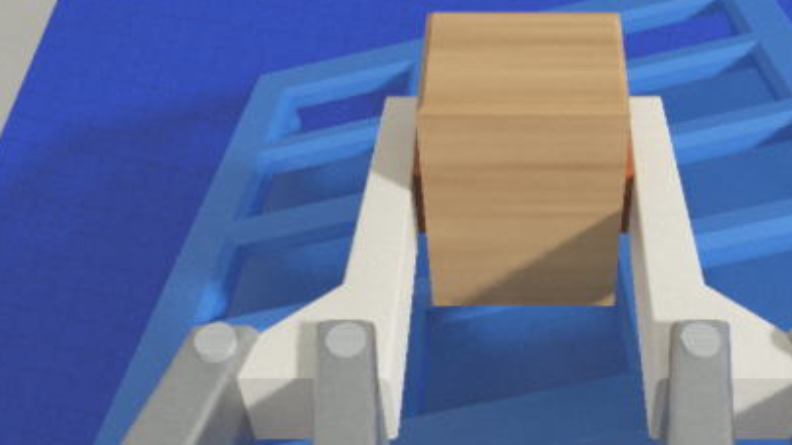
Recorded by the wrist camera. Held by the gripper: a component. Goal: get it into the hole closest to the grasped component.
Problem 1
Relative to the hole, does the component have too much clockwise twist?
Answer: Yes.

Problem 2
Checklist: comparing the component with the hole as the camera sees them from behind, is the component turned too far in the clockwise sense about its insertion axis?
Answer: Yes

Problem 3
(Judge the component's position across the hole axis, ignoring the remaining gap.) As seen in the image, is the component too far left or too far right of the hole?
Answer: Too far right

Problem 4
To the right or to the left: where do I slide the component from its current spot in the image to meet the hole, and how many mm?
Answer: To the left, 4 mm

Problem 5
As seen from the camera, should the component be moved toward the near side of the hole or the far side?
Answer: near

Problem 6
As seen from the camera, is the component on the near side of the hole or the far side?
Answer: far

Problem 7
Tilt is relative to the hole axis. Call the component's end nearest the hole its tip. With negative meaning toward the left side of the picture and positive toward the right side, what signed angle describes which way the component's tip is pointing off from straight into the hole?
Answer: -10°

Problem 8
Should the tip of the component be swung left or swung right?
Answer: It should be swung right.

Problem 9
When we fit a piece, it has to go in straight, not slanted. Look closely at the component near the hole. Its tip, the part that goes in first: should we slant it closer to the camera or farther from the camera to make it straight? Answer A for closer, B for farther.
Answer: A

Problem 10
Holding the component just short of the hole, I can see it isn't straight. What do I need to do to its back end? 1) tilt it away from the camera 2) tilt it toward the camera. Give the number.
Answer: 1

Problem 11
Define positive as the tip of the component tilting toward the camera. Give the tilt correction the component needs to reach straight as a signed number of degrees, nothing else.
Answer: 17
